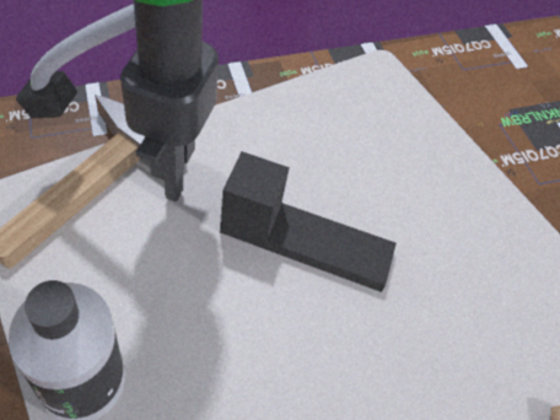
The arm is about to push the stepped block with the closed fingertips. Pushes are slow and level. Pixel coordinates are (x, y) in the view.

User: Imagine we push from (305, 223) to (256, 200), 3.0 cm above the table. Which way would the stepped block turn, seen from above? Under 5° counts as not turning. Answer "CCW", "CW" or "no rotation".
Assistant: no rotation
